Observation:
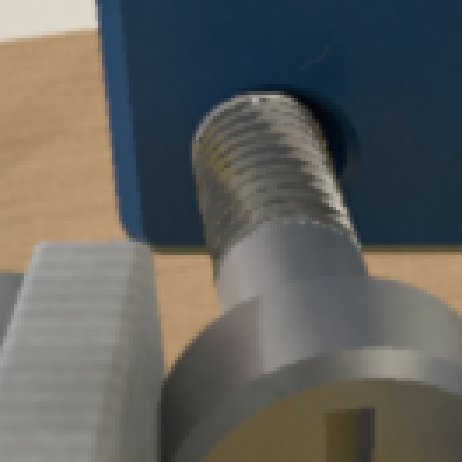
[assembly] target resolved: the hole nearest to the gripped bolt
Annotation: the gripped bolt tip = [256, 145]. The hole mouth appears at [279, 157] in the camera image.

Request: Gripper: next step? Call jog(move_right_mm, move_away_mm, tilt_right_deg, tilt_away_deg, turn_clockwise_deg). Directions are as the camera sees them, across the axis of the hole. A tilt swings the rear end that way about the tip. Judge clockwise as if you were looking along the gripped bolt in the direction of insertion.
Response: jog(1.9, 1.4, -11, -4, 0)
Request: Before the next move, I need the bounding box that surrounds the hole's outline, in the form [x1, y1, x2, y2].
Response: [212, 97, 346, 215]
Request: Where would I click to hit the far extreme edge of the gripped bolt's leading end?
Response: [251, 198]
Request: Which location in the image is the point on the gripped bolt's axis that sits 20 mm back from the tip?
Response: [299, 313]
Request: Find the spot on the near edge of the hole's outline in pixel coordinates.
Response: [285, 96]
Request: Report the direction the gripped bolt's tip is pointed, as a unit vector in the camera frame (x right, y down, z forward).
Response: [-0.17, -0.55, 0.82]
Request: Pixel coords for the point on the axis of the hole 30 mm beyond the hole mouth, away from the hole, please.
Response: [262, 411]
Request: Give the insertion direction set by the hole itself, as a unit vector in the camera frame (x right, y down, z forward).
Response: [0.01, -0.49, 0.87]
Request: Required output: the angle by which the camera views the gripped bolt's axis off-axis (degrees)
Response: 33
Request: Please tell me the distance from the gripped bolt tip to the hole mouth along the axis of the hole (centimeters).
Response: 0.1
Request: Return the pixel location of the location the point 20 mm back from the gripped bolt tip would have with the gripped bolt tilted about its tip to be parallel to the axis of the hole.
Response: [240, 295]
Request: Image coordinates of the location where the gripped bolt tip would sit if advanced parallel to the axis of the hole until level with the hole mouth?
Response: [257, 139]
